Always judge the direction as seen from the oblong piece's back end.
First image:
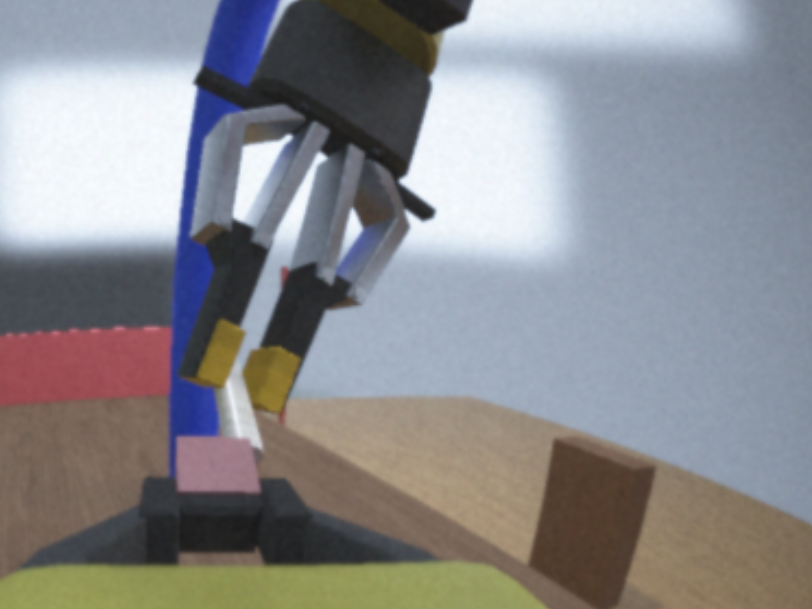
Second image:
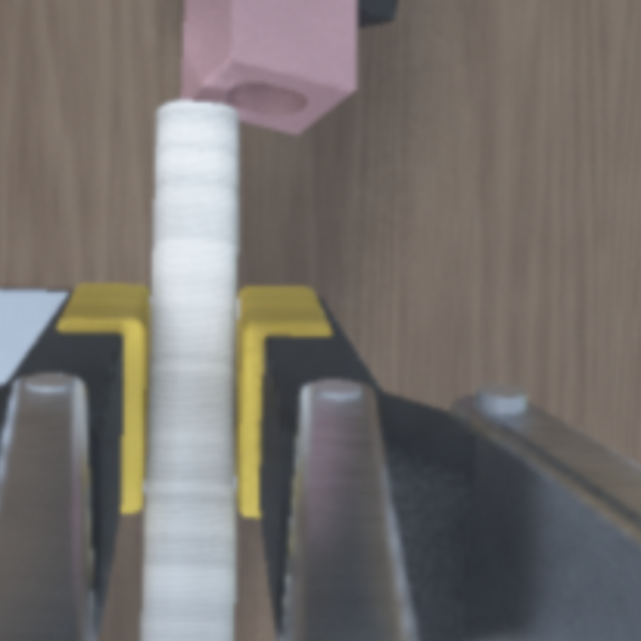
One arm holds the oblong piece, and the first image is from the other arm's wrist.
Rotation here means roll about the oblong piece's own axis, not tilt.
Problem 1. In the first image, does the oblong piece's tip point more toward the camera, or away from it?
toward
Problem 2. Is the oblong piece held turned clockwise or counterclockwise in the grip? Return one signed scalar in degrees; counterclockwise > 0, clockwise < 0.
-9
